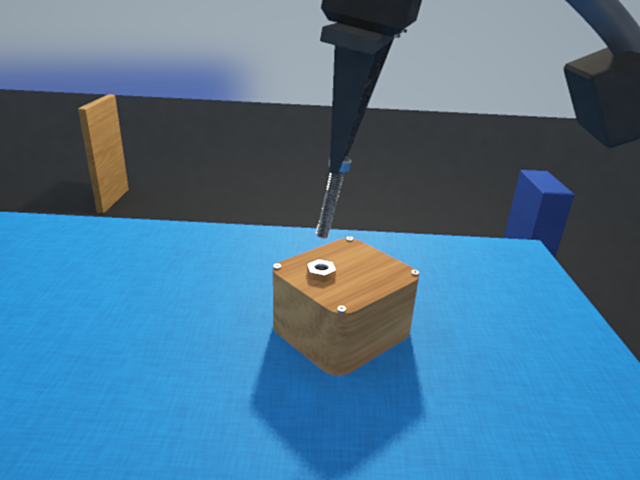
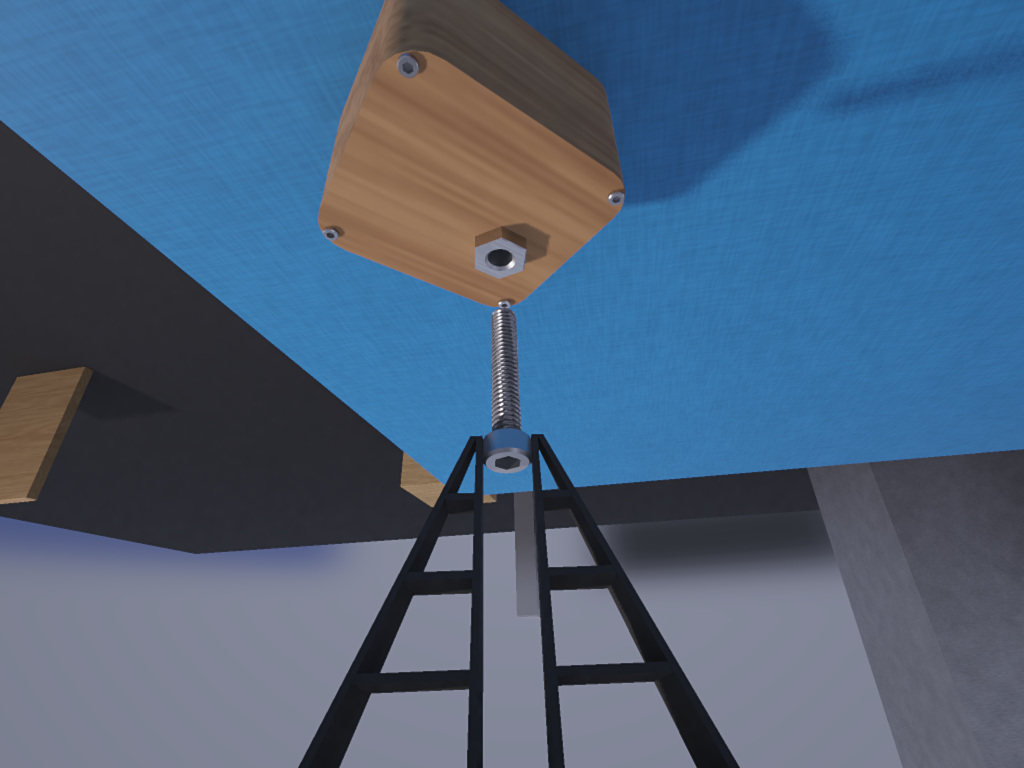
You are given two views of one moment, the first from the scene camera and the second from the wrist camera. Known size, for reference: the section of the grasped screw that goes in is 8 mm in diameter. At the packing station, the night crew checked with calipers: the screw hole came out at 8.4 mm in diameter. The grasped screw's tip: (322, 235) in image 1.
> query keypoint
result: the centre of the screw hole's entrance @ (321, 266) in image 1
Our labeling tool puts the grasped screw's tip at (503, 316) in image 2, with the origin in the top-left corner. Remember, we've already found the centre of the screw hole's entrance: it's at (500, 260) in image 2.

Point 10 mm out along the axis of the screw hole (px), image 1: (322, 253)
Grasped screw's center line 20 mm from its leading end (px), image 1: (328, 207)
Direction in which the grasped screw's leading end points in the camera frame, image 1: [-0.20, 0.85, 0.49]
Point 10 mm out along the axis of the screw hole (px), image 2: (500, 283)
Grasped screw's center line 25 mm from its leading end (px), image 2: (505, 378)
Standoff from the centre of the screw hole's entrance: 23 mm
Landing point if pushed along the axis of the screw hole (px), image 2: (502, 261)
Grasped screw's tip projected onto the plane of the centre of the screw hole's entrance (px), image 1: (320, 267)

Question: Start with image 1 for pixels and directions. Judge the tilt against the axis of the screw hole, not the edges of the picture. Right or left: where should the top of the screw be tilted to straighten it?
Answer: left

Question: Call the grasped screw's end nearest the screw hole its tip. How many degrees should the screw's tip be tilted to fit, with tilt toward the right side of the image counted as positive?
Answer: 9°

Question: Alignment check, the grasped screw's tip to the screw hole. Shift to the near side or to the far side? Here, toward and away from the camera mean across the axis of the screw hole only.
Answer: Far side

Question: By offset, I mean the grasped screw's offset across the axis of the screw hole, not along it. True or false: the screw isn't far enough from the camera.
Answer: True

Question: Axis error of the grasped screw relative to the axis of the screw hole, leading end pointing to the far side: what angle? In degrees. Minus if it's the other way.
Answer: 3

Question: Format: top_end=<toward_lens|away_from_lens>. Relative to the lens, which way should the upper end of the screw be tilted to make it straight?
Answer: top_end=away_from_lens
